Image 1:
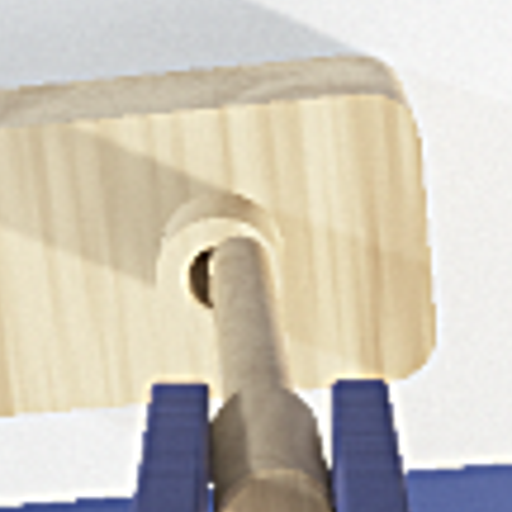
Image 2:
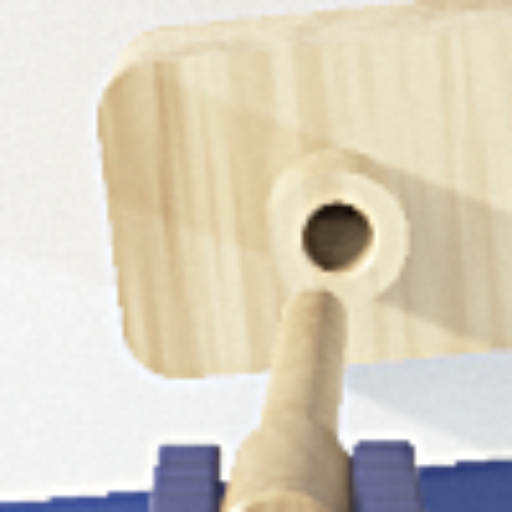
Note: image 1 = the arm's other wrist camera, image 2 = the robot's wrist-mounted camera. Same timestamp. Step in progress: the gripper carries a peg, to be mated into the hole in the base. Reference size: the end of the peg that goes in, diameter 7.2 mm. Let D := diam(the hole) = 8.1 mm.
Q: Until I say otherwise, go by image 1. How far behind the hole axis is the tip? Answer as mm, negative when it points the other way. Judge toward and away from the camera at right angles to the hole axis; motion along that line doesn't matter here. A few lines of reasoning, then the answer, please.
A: Image 1: tip at [240, 265], hole at [219, 279]
Image 2: tip at [315, 320], hole at [337, 240]
Let g be the gap along the axis, d the offset away from image 1's camera, and s the offset to the right in image 1
s ≈ 2.4 mm
In image 1 it looks -1.8 mm out along the axis: 0.32 g + 0.95 d - 0.02 s = -1.8
In image 2 it looks 8.2 mm out along the axis: 0.27 g - 0.95 d - 0.16 s = 8.2
Solving: g = 11.6 mm, d = -5.7 mm
Answer: -5.7
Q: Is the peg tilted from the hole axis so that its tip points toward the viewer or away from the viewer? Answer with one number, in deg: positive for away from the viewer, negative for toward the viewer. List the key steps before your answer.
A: Tip at [240, 265]
50 mm back along its center line: [267, 460]
If it were straight, that would be at [233, 443]
The difference has a component of 15.1 px away from the viewer
At about 10.68 px/mm, that's 15.1 / 10.68 = 1.4 mm
Its rear end leans asin(1.4 / 50) = 2° that way, so its tip points toward the viewer
Answer: -2
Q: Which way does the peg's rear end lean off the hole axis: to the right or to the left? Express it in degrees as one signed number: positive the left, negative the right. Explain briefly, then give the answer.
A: Tip at [240, 265]
50 mm back along its center line: [267, 460]
If it were straight, that would be at [233, 443]
The difference has a component of 35.6 px to the right
At about 11.48 px/mm, that's 35.6 / 11.48 = 3.1 mm
Its rear end leans asin(3.1 / 50) = 4° that way, so its tip points to the left
Answer: -4
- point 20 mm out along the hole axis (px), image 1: [215, 337]
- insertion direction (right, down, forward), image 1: [0.03, -0.23, 0.97]
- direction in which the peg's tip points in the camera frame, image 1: [-0.03, -0.26, 0.97]
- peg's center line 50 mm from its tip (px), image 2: [289, 495]
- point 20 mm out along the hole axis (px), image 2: [343, 293]
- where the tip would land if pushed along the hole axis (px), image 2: [313, 288]
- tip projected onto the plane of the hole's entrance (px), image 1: [241, 235]
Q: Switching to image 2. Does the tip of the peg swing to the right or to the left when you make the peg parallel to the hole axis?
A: left
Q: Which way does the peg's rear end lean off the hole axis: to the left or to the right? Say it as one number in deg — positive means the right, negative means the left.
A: -3
